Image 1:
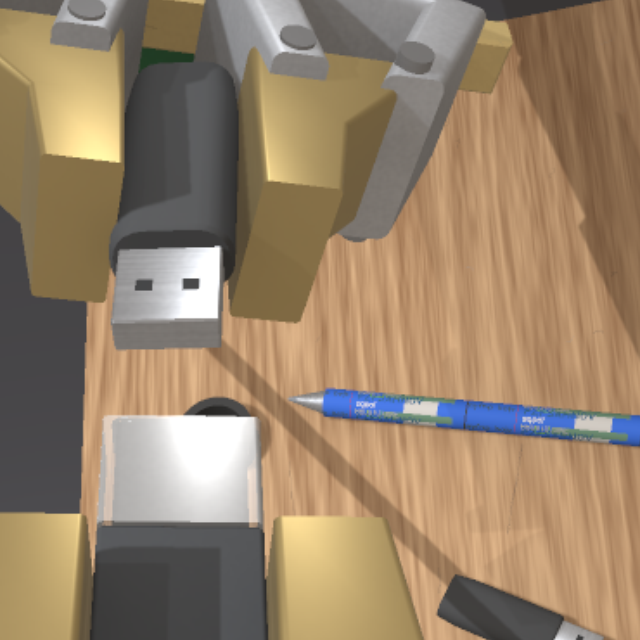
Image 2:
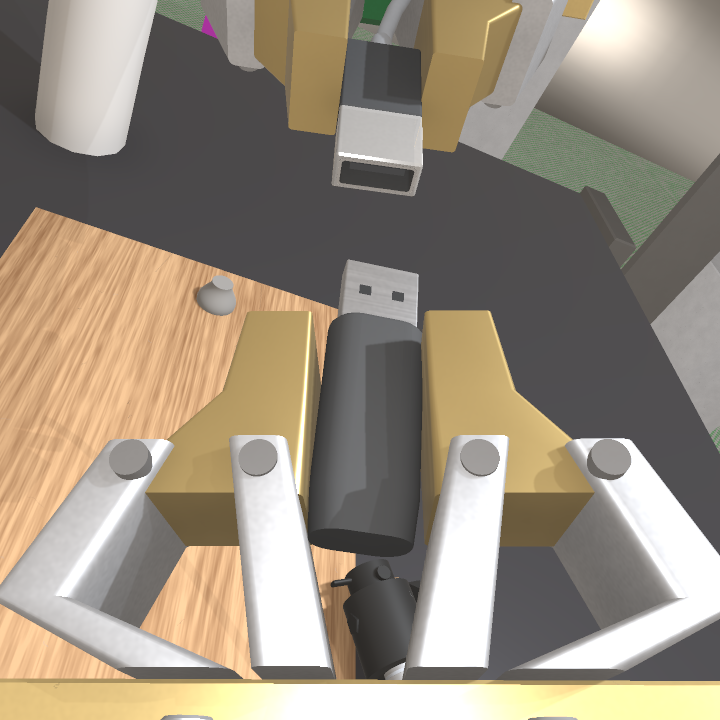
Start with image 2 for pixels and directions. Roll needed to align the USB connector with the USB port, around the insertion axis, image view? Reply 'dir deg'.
ccw 5

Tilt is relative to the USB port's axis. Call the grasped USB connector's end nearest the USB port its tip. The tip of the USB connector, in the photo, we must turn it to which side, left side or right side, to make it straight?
left

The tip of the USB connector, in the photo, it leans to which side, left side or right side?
right

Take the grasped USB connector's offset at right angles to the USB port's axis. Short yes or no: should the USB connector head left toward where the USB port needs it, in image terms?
Yes

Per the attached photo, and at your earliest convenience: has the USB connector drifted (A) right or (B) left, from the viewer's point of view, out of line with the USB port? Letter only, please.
A

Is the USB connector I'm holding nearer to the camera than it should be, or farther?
It's farther than it should be.

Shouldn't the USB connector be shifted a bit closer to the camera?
Yes

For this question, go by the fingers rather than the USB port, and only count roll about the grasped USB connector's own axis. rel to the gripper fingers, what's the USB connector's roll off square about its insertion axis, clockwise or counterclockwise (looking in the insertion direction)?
clockwise

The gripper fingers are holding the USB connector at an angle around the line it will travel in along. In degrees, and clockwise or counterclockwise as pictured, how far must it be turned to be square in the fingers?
13 degrees, counterclockwise
